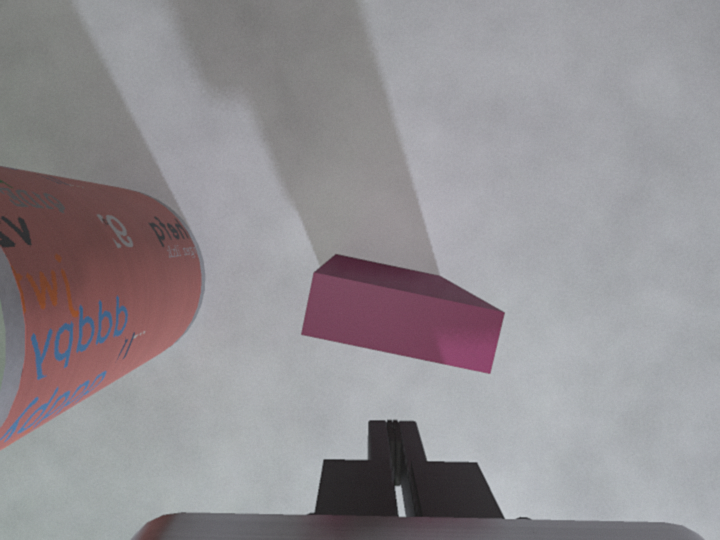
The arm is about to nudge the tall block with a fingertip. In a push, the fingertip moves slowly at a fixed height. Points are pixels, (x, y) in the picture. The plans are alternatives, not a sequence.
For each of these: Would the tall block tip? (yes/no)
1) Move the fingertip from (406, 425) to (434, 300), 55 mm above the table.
yes
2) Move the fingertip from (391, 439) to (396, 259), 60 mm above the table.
yes
